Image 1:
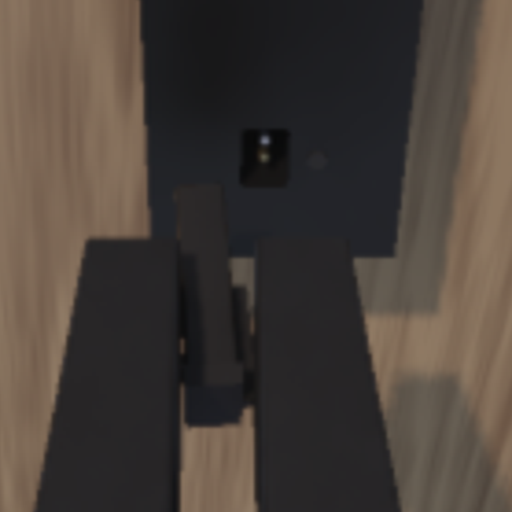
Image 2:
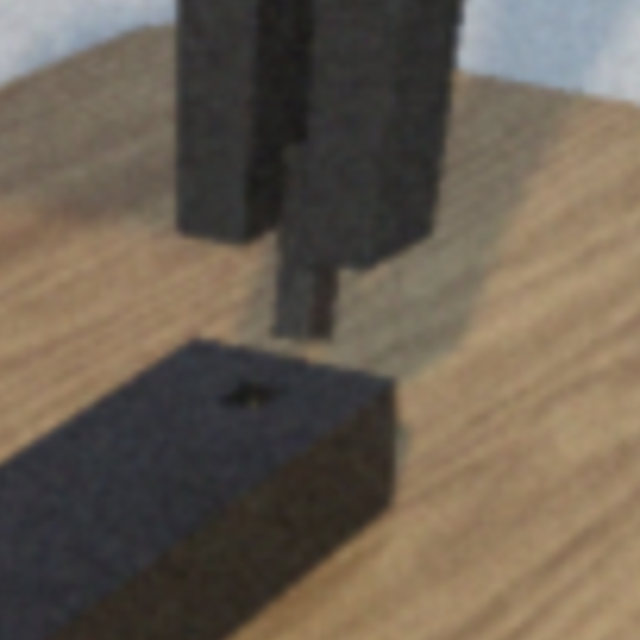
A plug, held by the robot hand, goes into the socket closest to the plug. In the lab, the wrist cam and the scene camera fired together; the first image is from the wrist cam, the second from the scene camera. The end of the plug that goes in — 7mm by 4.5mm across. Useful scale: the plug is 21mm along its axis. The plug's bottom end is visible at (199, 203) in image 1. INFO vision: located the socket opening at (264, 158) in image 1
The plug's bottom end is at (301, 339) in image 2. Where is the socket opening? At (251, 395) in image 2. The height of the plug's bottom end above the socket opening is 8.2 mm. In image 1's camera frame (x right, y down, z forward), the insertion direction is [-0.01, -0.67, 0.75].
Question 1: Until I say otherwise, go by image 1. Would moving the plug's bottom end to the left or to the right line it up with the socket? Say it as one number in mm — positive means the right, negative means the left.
6.3
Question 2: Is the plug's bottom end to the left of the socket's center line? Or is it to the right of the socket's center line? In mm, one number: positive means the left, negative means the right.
6.3
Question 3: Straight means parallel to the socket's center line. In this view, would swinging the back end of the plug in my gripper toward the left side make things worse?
No
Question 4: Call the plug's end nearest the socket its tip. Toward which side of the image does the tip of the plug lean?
Left
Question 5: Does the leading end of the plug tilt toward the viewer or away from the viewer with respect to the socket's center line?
toward
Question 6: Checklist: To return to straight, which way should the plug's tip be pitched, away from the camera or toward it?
The tip should be pitched 17° away from the camera.
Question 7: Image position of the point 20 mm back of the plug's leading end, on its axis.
(213, 396)
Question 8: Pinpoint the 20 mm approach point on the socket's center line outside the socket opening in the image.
(270, 299)
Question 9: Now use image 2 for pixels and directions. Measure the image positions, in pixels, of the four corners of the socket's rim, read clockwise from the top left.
(216, 401), (247, 380), (286, 389), (256, 410)
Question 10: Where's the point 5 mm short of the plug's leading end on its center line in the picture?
(306, 293)
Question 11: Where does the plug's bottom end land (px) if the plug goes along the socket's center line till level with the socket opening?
(298, 410)
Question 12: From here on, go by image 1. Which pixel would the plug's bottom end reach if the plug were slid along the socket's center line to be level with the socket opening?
(200, 149)
